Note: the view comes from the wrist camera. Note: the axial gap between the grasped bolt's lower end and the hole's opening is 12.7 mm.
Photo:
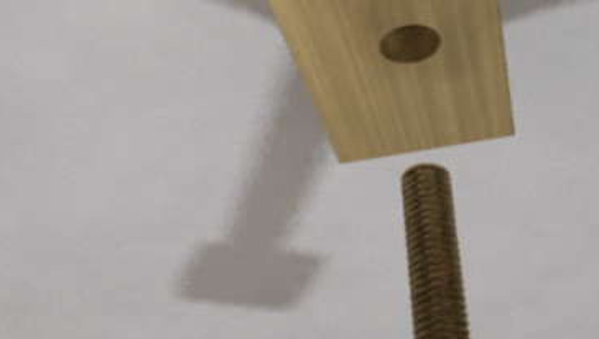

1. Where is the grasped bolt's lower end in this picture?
[425, 175]
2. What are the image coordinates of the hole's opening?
[409, 44]
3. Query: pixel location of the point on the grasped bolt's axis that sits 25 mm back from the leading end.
[440, 323]
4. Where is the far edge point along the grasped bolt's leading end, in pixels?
[426, 188]
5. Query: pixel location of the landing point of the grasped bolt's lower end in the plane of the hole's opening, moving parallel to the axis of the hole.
[415, 110]
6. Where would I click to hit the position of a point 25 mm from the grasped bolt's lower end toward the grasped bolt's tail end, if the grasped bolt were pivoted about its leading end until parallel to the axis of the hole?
[446, 327]
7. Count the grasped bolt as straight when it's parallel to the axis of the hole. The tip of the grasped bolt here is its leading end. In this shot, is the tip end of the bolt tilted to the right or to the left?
It's tilted to the right.
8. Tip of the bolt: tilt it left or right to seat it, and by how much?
Left by 2°
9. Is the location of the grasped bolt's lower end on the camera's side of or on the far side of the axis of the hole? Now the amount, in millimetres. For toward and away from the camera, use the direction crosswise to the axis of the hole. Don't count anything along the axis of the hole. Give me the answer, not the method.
far side, 18 mm
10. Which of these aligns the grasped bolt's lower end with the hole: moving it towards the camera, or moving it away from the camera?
towards
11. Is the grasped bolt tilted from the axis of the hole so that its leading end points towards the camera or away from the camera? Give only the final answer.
away
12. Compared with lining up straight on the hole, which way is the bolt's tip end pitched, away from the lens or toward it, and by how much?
Away from the lens, 4°
